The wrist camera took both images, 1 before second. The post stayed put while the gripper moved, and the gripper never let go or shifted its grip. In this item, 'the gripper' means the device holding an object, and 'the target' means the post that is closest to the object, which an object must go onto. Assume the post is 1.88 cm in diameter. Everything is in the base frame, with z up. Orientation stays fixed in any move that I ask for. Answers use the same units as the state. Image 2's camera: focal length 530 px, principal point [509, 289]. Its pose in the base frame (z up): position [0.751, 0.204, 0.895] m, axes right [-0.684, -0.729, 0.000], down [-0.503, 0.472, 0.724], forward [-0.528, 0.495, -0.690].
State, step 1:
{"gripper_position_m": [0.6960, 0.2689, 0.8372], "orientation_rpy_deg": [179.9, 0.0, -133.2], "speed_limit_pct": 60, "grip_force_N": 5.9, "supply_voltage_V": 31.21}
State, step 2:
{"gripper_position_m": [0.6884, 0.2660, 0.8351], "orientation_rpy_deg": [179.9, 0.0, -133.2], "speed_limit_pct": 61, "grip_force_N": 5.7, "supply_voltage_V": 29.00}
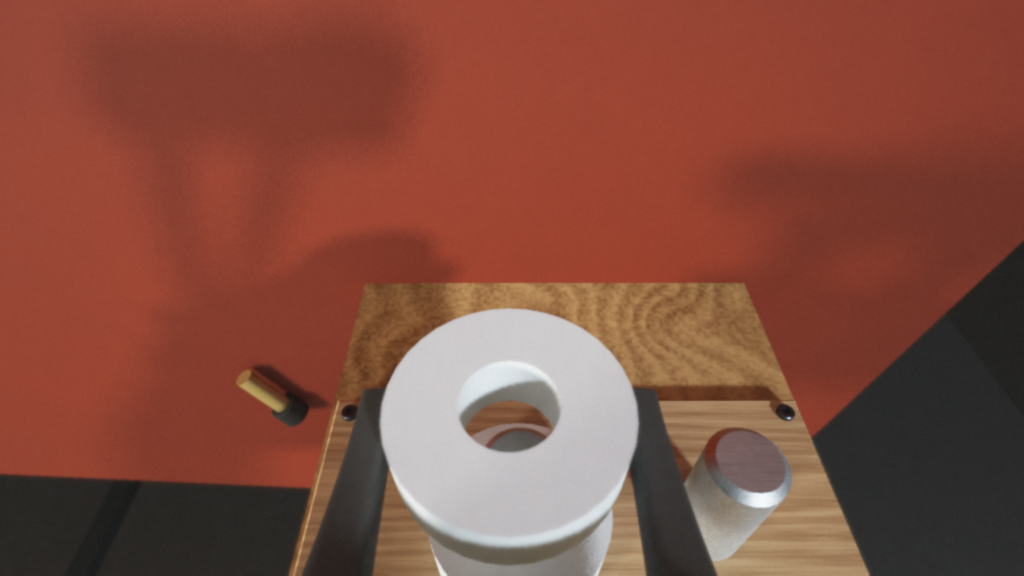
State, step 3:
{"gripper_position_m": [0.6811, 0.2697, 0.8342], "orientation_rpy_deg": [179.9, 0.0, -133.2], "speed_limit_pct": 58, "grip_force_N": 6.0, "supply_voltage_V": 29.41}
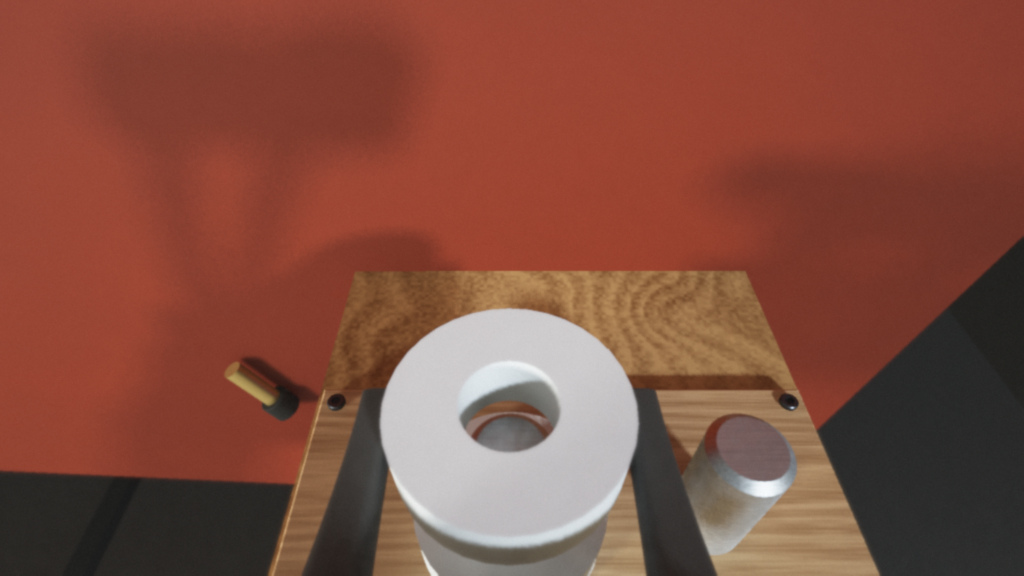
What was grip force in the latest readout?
6.0 N

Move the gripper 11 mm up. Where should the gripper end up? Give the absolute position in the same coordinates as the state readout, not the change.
[0.6811, 0.2697, 0.8452]

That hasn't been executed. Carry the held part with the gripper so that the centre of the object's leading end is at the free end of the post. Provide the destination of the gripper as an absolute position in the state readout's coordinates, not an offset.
[0.6790, 0.2713, 0.8344]
